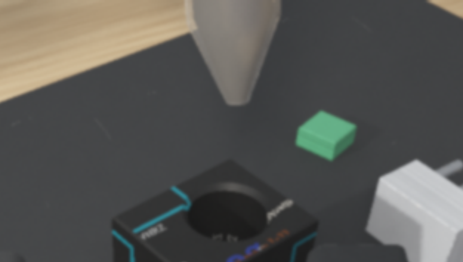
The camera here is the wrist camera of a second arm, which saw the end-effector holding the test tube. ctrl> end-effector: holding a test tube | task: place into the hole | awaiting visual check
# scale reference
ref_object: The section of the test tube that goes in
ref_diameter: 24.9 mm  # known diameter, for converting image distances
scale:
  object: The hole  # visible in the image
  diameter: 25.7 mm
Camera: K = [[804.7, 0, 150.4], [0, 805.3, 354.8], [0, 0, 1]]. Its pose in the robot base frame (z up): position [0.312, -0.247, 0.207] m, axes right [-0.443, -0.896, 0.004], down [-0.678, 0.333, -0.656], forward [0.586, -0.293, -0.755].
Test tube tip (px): [237, 101]
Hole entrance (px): [227, 210]
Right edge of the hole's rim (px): [268, 214]
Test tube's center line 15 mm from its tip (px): [234, 46]
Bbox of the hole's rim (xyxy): [187, 186, 268, 237]
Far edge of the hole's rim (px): [230, 186]
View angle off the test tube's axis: 72°
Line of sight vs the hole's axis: 51°
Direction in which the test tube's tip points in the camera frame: [0.11, 0.82, 0.57]
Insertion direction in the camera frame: [0.00, 0.66, 0.76]
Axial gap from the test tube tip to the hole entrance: 39 mm
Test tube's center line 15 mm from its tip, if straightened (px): [242, 51]
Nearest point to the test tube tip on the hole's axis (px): [238, 101]
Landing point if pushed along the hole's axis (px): [227, 211]

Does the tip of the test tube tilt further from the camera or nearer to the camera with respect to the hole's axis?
Nearer

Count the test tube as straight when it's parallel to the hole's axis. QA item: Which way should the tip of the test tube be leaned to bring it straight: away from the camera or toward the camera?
The tip should be leaned 13° away from the camera.

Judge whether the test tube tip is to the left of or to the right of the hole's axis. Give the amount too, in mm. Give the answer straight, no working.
0 mm

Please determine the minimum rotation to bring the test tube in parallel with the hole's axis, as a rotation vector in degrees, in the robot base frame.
[0, -16, 0]

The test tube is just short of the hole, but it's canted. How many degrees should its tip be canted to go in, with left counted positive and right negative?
+8°

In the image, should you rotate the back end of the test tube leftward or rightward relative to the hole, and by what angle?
Rightward, 8°

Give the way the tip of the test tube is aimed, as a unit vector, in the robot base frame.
[-0.27, 0.01, -0.96]

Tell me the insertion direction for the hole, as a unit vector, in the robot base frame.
[0.00, 0.00, -1.00]

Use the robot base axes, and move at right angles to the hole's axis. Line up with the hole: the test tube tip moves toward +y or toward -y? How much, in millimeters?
0 mm
